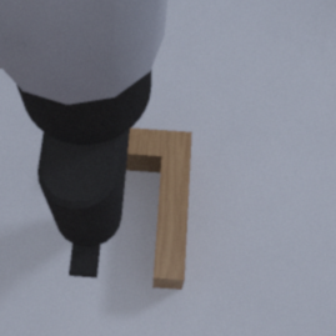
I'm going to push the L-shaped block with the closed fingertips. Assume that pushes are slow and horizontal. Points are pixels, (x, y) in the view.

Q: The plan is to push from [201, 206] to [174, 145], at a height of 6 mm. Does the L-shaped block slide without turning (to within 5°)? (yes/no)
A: no
